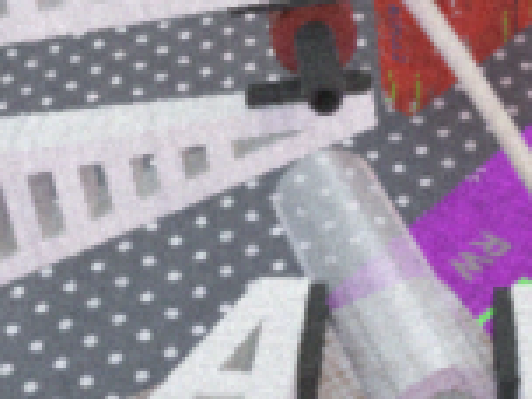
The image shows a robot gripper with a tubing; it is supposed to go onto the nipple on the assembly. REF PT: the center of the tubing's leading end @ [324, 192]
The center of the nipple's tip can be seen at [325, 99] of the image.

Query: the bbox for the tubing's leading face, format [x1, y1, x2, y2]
[273, 147, 373, 236]
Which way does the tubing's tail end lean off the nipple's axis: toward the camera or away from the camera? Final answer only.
away
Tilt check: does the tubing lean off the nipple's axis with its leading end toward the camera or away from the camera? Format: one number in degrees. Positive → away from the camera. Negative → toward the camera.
-6
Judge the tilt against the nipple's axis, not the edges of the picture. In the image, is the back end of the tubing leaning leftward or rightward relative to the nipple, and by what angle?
Rightward, 11°
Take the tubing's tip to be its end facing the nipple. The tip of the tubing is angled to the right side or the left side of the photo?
It is angled to the left side.
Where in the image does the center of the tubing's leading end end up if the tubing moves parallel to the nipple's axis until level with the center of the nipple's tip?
[310, 100]
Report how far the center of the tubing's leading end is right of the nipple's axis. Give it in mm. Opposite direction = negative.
-2
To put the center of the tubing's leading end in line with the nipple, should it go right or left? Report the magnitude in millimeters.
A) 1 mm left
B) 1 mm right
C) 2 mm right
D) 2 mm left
C
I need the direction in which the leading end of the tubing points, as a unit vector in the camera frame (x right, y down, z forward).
[-0.30, -0.55, 0.78]
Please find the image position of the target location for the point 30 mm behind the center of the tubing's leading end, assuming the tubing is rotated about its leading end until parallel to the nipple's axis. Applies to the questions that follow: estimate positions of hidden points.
[348, 348]
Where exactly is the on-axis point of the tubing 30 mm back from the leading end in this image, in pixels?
[417, 362]
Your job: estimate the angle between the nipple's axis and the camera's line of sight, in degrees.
25°
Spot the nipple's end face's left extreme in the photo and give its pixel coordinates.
[307, 102]
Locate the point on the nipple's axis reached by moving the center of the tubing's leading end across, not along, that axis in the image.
[341, 191]
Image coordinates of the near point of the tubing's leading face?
[318, 148]
